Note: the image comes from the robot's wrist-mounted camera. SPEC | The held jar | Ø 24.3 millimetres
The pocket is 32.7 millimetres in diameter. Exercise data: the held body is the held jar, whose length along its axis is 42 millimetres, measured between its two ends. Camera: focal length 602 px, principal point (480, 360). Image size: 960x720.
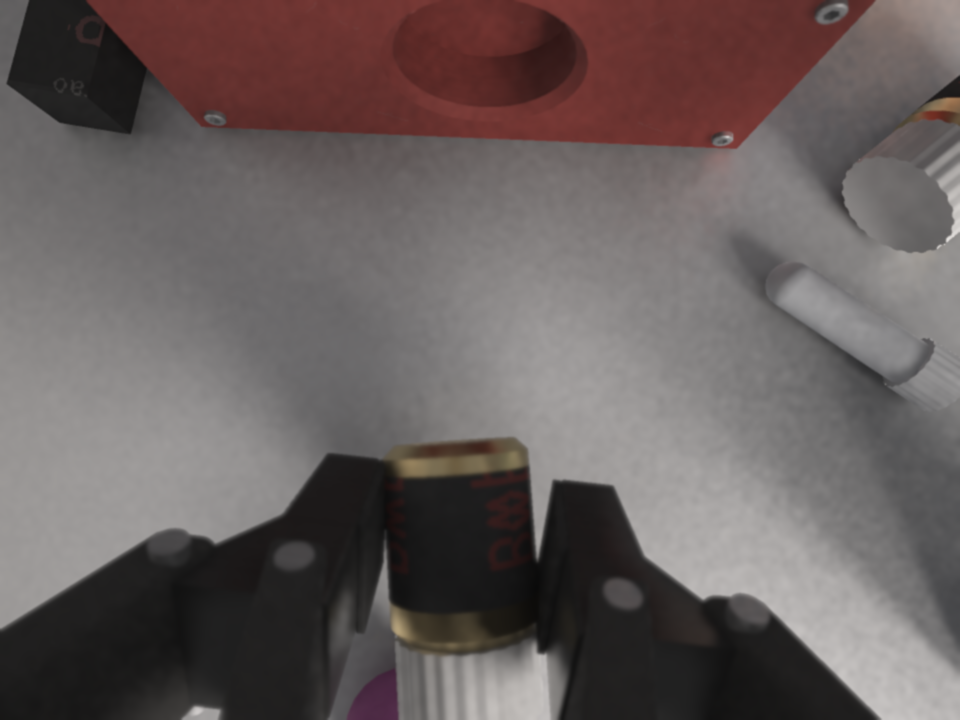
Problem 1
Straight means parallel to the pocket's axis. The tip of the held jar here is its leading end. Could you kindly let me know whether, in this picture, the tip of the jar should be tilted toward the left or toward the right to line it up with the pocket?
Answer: The tip should be tilted toward the right.
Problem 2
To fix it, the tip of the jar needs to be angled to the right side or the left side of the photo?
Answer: It needs to be angled to the right side.
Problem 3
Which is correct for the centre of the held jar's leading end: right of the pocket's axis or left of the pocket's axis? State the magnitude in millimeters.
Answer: 2.4 mm left
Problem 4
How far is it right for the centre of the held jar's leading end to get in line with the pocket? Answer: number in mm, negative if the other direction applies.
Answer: 2.4
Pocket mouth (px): (484, 69)
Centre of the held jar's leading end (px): (454, 441)
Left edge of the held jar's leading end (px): (394, 445)
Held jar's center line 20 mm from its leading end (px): (462, 564)
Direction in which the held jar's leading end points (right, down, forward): [-0.07, -0.99, 0.11]
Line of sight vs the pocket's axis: 58 degrees
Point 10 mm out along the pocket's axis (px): (481, 122)
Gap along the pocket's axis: 66.0 mm
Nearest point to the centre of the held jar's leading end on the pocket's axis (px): (468, 442)
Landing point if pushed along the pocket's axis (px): (470, 71)
